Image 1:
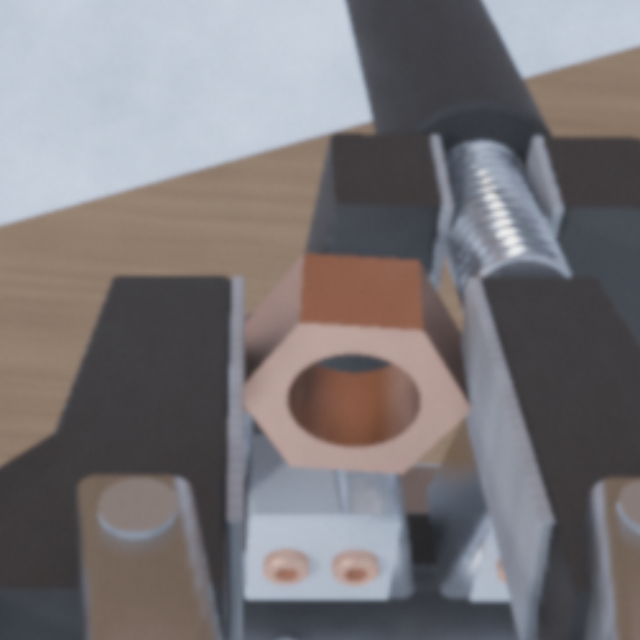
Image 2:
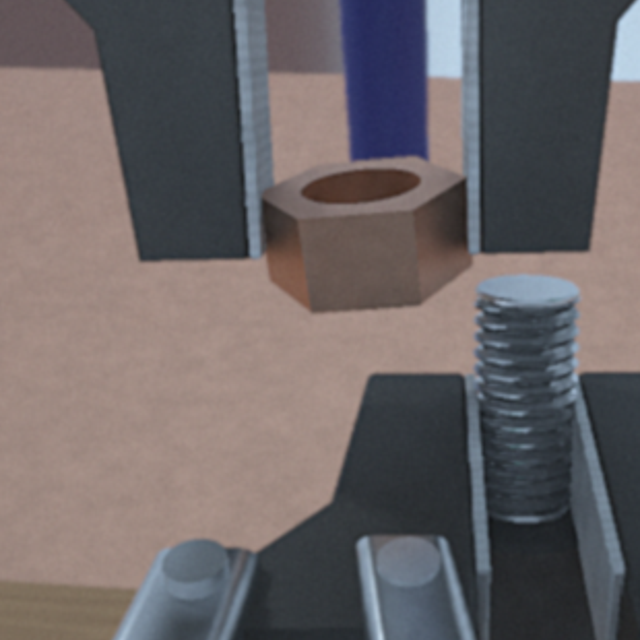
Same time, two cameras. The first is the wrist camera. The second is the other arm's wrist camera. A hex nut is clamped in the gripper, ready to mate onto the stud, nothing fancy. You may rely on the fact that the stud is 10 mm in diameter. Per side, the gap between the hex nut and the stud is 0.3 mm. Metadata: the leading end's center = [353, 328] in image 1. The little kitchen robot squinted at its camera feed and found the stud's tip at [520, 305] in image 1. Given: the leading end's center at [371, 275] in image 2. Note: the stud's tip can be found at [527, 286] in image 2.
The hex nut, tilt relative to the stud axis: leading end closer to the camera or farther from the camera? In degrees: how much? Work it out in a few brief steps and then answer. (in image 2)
If it were straight, the hex nut would be seen about 76° from end-on
It's seen about 69° from end-on
Its back end leans 76 - 69 = 7° closer to the camera, so its leading end points farther from the camera
So: 7° farther

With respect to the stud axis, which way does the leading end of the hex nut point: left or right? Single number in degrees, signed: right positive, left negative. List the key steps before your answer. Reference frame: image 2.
Leading end at [371, 275]
10 mm back along its center line: [359, 168]
If it were straight, that would be at [369, 165]
The difference has a component of 8.9 px left
At about 11.45 px/mm, that's 8.9 / 11.45 = 0.8 mm
Its back end leans asin(0.8 / 10) = 5° that way, so its leading end points right
So: 5

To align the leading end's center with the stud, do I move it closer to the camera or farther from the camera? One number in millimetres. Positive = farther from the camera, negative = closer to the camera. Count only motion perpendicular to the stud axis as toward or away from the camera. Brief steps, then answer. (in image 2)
Image 2: leading end at [371, 275], stud at [527, 286]
Image 1: leading end at [353, 328], stud at [520, 305]
Let g be the gap along the axis, d the offset away from image 2's camera, and s the offset to the right in image 2
s ≈ -14.2 mm
In image 2 it looks 0.7 mm out along the axis: 0.97 g + 0.25 d + 0.02 s = 0.7
In image 1 it looks -2.6 mm out along the axis: 0.59 g - 0.73 d + 0.33 s = -2.6
Solving: g = 1.4 mm, d = -1.7 mm
So: 1.7

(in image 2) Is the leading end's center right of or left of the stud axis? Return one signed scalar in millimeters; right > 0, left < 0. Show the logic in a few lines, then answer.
Leading end at [371, 275], stud at [527, 286]
Gap along the axis ≈ 1.5 mm
Pushed straight on, it lands at [372, 291]
Its miss has a component of 155.2 px left
Scale that way ≈ 10.92 px/mm
Offset = 155.2 / 10.92 = 14.2 mm
So: -14.2
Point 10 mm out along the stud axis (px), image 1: [546, 377]
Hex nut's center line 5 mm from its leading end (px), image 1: [353, 370]
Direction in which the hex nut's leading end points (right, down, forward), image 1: [0.07, -0.59, 0.80]
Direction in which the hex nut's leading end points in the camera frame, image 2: [0.08, 0.92, 0.39]
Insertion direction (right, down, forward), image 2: [0.00, 0.97, 0.26]
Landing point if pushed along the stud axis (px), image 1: [352, 317]

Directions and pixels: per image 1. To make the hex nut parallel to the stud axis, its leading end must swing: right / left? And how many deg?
7° left

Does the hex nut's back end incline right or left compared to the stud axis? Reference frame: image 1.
Left
